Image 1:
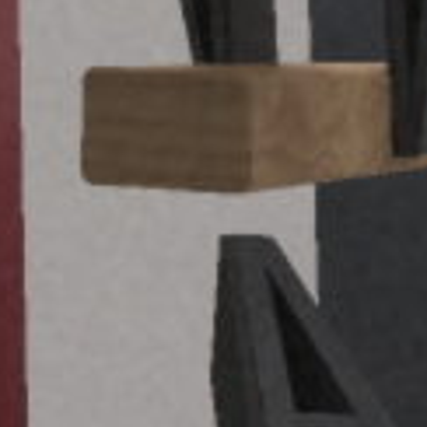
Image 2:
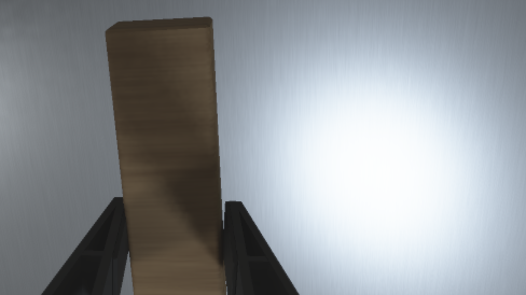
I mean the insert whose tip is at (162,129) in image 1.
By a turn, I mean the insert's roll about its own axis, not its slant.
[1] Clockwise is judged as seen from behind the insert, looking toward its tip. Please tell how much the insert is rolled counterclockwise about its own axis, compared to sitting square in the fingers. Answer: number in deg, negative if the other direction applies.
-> 5
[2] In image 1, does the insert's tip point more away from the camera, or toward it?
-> Toward
